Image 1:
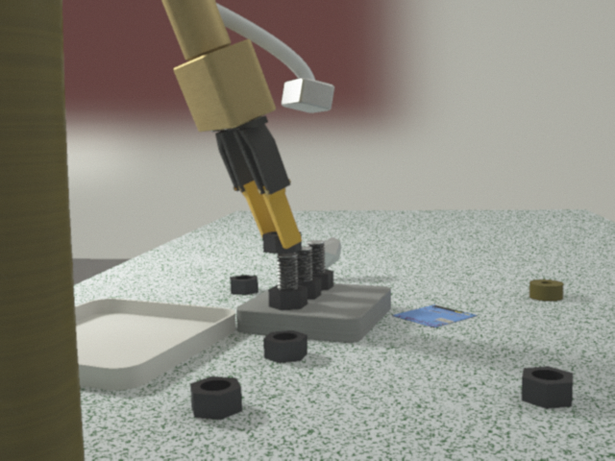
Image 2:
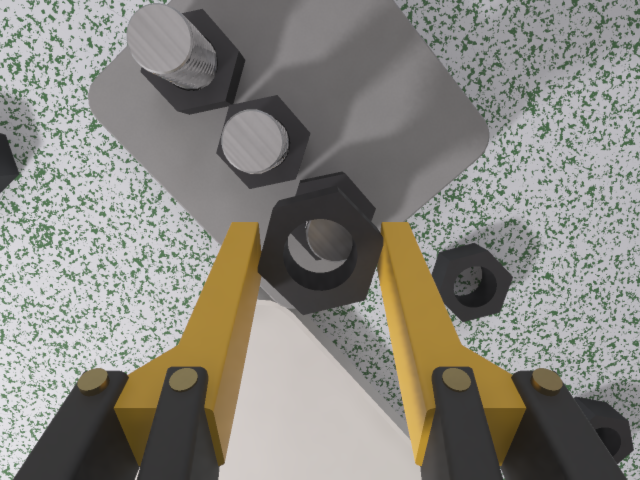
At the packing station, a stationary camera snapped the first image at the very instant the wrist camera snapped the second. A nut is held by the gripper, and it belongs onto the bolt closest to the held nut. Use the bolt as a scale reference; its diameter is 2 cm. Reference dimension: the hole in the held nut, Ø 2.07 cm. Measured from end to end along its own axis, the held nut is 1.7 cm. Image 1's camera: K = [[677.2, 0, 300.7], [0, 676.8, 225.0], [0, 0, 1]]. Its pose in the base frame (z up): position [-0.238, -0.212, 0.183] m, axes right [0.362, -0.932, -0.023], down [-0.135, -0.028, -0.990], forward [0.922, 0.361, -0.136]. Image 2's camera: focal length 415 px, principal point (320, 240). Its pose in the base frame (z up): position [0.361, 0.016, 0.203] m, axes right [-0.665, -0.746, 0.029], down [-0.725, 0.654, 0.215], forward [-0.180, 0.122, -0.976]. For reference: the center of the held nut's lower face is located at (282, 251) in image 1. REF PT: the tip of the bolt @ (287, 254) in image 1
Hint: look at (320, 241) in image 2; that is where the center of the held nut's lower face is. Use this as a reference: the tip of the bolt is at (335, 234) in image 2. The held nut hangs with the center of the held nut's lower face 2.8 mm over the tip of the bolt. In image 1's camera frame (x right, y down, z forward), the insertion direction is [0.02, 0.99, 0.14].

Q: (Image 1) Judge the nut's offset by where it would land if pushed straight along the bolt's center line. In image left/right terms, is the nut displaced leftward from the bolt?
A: Yes
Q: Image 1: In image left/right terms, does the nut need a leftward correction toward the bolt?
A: No
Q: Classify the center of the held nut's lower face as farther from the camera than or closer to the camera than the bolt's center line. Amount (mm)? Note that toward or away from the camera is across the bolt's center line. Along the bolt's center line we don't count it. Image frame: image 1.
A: Farther, 3.9 mm
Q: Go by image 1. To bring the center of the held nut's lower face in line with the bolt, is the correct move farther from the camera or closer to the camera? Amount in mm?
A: Closer, 3.9 mm
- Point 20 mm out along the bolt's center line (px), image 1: (286, 233)
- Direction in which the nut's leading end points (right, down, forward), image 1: [0.05, 0.99, 0.12]
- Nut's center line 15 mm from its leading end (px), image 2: (320, 253)
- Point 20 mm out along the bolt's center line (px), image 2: (340, 248)
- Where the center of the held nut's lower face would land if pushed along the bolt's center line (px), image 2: (319, 239)
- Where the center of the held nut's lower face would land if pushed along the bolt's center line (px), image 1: (282, 253)
